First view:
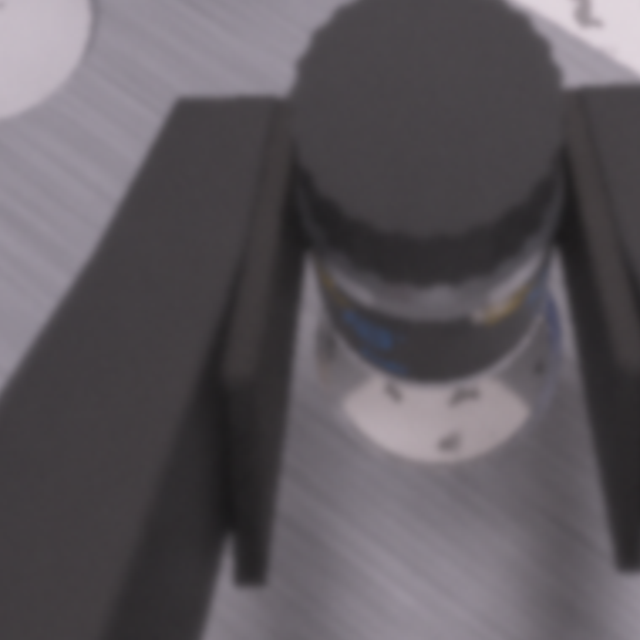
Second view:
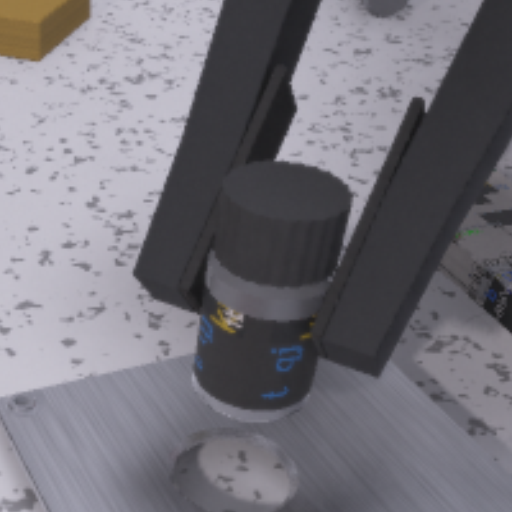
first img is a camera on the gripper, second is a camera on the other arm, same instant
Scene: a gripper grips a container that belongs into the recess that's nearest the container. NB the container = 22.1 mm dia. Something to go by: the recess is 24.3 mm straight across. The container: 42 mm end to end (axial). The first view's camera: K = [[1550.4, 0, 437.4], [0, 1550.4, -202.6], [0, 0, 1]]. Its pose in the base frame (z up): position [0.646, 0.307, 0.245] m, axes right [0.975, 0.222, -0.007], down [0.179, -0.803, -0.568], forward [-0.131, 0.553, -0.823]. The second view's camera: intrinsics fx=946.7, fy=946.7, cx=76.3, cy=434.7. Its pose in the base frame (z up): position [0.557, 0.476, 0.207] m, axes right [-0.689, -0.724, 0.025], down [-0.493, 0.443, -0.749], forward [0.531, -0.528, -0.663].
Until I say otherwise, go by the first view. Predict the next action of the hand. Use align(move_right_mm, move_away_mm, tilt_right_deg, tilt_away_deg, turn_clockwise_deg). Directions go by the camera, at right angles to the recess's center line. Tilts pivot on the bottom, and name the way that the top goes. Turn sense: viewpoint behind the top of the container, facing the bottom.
align(0.4, -0.1, 0, 0, 0)
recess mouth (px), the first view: (439, 340)
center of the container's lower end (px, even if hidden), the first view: (433, 278)
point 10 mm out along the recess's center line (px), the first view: (438, 312)
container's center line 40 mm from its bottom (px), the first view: (427, 111)
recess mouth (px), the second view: (232, 470)
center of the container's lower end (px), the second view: (249, 391)
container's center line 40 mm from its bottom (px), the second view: (285, 201)
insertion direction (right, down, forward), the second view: [-0.02, 0.75, 0.66]
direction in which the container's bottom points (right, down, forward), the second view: [-0.03, 0.75, 0.67]
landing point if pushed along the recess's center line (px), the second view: (234, 471)
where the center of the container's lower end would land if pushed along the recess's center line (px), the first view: (435, 339)
